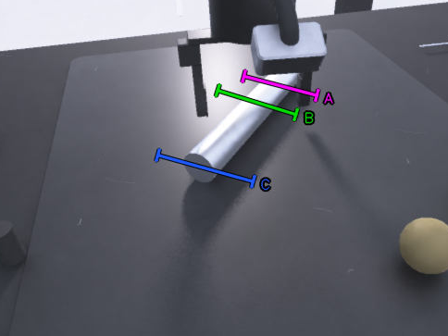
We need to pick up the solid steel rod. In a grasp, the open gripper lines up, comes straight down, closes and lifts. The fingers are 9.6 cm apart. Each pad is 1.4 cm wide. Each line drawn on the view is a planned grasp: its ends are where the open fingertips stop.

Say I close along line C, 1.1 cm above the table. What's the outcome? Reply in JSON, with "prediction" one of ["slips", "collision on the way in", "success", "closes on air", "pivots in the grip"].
{"prediction": "pivots in the grip"}
